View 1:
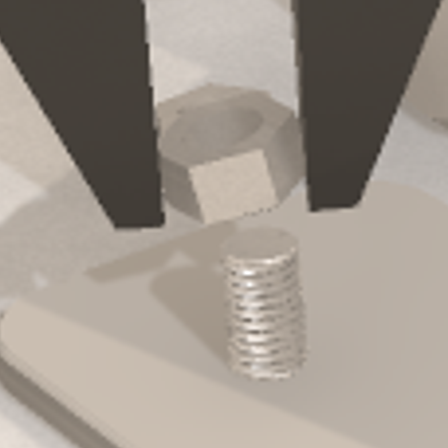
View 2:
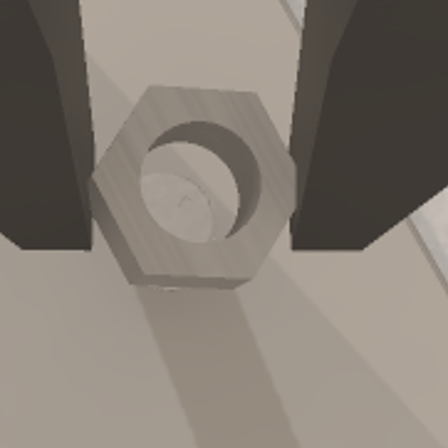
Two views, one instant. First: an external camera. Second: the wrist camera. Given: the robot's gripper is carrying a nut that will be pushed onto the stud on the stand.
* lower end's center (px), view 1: (240, 188)
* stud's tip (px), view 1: (259, 243)
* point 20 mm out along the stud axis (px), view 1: (244, 63)
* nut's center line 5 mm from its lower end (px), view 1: (227, 144)
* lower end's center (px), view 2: (182, 199)
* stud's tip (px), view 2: (164, 220)
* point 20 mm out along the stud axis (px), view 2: (158, 169)
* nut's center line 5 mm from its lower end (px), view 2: (195, 186)
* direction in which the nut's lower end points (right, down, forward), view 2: [-0.19, 0.13, 0.97]
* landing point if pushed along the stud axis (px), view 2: (182, 214)
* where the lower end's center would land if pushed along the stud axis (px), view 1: (245, 247)
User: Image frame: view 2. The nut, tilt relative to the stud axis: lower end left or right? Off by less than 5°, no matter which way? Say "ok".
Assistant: left
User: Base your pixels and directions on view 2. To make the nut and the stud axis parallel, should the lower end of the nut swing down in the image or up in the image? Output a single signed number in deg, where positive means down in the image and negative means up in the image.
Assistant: 0
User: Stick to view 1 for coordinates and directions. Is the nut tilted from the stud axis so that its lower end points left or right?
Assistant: right
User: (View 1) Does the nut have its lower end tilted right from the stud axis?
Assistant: yes
